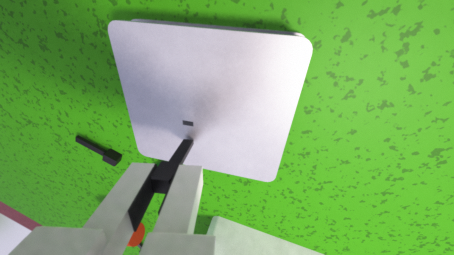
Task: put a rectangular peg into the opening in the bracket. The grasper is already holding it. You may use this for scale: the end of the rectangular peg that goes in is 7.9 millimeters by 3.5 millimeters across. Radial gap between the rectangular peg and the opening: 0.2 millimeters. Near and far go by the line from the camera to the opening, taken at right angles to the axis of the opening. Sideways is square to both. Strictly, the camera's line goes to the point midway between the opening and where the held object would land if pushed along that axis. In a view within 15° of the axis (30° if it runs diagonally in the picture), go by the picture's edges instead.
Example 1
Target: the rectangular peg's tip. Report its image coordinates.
(188, 141)
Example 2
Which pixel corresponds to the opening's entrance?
(187, 123)
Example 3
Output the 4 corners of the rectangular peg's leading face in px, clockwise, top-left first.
(183, 139), (193, 139), (193, 143), (183, 143)
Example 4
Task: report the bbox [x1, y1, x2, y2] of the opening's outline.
[182, 120, 193, 126]
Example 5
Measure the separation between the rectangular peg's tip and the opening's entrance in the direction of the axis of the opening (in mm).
2.0 mm
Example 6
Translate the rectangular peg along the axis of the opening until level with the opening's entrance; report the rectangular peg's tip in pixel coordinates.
(189, 139)
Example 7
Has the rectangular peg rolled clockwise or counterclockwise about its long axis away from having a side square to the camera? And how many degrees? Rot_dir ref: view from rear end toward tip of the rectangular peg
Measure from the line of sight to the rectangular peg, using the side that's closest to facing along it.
Hard to tell from this view: probably between 24.0 deg counterclockwise and 53.0 deg counterclockwise. A closer look or another angle would help.
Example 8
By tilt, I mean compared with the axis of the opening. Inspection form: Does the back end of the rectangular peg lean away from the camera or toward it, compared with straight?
The back end leans 11.7° toward the camera.
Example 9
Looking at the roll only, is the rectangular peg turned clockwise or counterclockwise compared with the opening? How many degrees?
Hard to tell from this view: probably between 5.0 deg clockwise and 24.0 deg counterclockwise. I'd look again from closer, or from another side.
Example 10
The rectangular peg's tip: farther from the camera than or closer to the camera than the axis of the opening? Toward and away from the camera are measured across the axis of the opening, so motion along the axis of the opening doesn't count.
Farther
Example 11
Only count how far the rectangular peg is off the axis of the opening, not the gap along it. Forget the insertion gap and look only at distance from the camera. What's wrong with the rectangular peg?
Too far from the camera.
